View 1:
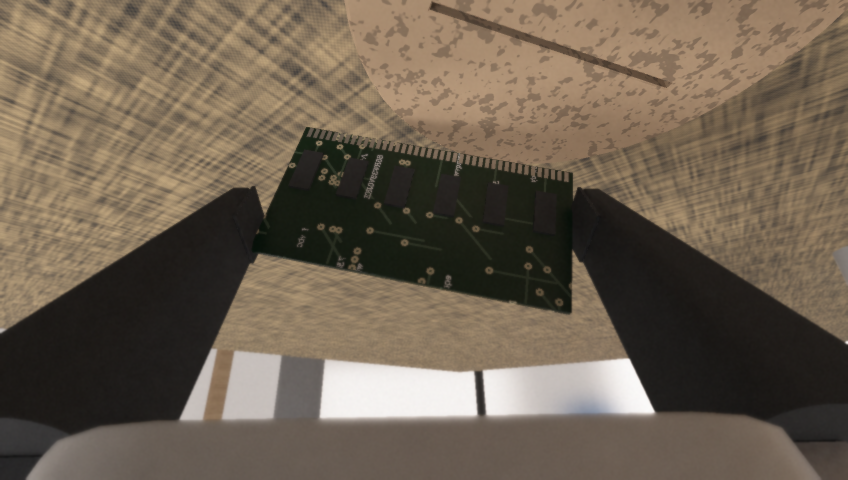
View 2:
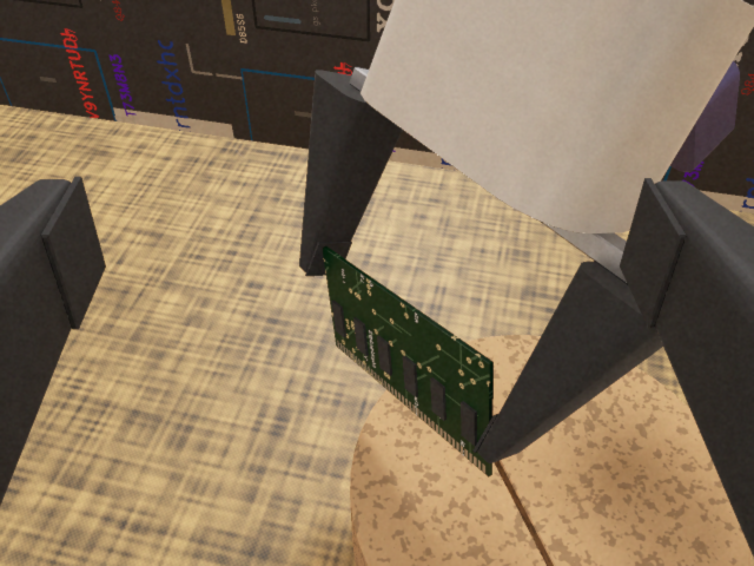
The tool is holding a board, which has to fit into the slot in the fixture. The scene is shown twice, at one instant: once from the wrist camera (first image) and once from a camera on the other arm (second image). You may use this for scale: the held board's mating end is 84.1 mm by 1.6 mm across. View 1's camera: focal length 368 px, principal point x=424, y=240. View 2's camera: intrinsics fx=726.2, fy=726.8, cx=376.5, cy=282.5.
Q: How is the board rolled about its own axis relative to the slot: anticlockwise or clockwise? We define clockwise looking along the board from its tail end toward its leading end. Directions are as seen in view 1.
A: Anticlockwise

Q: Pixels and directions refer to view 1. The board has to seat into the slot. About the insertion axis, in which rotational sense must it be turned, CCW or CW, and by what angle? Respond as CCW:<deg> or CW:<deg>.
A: CW:18

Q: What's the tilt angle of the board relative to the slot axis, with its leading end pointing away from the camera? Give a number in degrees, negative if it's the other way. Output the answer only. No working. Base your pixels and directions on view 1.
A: 7

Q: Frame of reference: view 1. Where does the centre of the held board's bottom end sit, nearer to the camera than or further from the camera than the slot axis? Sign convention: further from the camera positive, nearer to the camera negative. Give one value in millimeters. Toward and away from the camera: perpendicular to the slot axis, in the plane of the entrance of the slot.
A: 5

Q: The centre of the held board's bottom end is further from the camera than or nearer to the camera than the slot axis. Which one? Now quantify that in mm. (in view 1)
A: 5 mm further

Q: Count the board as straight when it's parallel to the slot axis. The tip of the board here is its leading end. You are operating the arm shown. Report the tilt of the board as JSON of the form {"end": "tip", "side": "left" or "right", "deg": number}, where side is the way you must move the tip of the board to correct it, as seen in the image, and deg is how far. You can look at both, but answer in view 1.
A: {"end": "tip", "side": "left", "deg": 11}

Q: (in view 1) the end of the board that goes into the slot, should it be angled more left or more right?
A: left
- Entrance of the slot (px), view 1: x=564, y=51
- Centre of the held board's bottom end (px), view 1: x=436, y=150
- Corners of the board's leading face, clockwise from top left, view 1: x=312, y=127, x=566, y=171, x=564, y=174, x=313, y=130
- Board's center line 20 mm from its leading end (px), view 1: x=424, y=203
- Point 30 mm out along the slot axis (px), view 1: x=584, y=131
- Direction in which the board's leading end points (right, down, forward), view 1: [0.19, -0.87, 0.46]
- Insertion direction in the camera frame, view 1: [-0.02, -0.91, 0.41]
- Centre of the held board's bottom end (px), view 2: x=405, y=403
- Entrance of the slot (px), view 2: x=511, y=489
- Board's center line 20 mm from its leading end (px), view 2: x=401, y=358
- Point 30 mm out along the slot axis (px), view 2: x=523, y=441
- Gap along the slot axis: 23 mm
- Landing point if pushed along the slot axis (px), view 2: x=403, y=439
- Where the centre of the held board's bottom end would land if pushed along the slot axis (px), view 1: x=434, y=96

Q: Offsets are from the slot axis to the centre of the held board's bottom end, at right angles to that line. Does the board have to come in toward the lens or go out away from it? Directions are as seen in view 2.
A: in

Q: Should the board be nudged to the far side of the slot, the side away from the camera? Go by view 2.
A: No

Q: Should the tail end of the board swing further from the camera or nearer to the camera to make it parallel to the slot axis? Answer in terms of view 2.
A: Nearer

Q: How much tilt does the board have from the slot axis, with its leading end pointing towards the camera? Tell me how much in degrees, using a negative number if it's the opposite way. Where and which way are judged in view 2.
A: 11
